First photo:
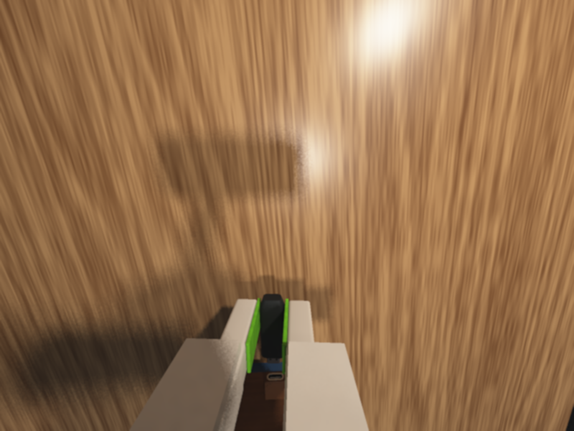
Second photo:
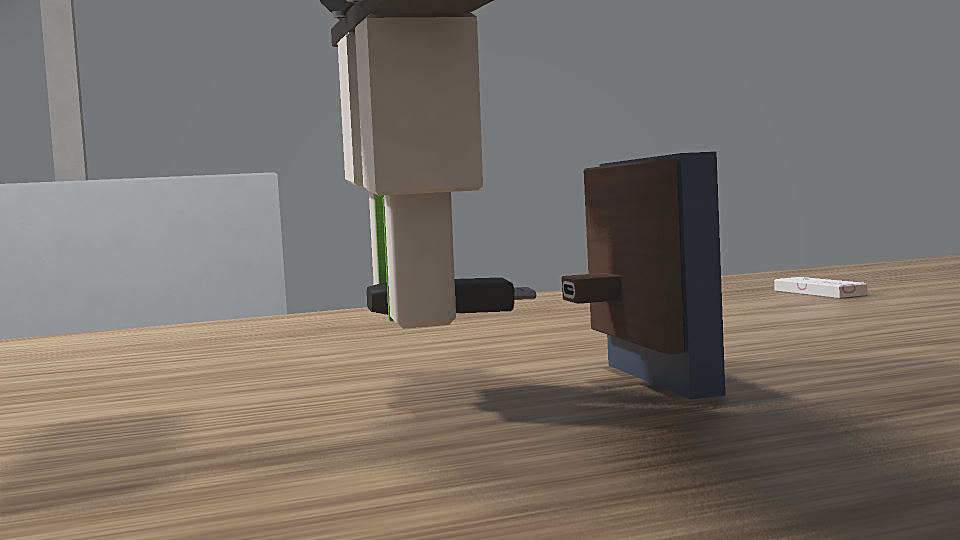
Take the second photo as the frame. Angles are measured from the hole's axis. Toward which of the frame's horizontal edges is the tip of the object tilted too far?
Toward the bottom edge
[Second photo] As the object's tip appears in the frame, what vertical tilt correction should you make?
Tip tilted up
